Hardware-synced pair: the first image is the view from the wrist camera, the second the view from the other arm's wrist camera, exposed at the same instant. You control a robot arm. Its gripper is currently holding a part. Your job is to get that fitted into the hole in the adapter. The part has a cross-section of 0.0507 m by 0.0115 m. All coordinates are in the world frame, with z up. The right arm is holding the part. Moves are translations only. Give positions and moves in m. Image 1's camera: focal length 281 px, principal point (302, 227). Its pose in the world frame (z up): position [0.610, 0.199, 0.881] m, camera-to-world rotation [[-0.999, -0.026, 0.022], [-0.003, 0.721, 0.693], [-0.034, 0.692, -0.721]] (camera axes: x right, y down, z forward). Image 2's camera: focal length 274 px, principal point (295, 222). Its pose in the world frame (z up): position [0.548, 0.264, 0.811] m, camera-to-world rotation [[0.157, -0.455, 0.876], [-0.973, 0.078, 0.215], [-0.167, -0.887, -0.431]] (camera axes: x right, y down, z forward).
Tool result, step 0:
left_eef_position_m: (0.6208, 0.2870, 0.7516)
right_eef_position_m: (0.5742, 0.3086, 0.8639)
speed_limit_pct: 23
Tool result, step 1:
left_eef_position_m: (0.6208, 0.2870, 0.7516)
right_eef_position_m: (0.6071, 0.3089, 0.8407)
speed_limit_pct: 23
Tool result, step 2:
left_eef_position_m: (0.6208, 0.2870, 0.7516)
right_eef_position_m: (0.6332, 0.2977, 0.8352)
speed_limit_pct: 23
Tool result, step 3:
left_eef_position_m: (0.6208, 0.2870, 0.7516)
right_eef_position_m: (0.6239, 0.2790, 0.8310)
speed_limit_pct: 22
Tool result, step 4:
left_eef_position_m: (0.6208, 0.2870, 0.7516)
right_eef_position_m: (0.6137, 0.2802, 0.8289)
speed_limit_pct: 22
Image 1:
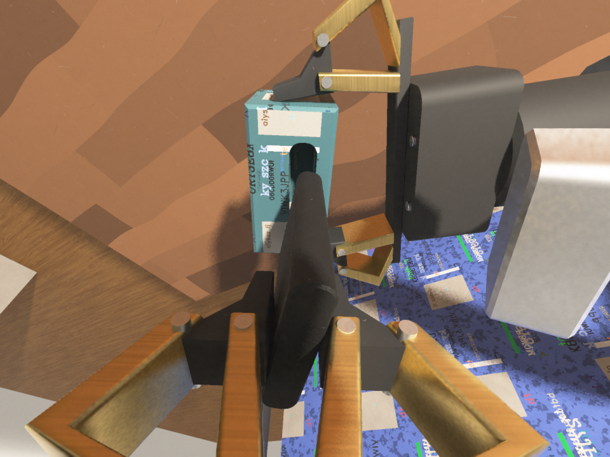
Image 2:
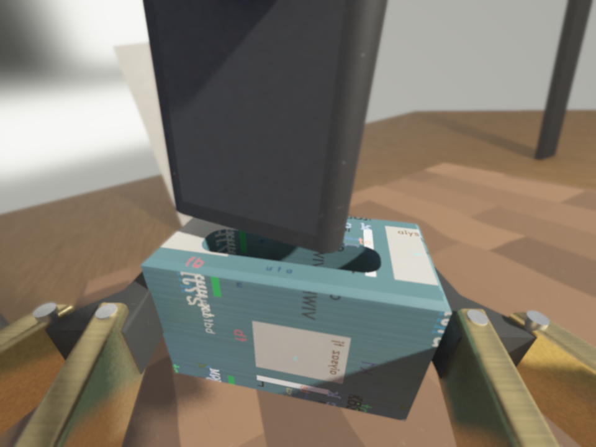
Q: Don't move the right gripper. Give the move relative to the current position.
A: (0.0000, 0.0000, 0.0000)

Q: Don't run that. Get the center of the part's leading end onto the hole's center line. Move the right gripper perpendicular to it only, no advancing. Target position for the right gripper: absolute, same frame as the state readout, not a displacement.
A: (0.6128, 0.2704, 0.8269)

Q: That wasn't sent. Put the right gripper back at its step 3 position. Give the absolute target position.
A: (0.6239, 0.2790, 0.8310)
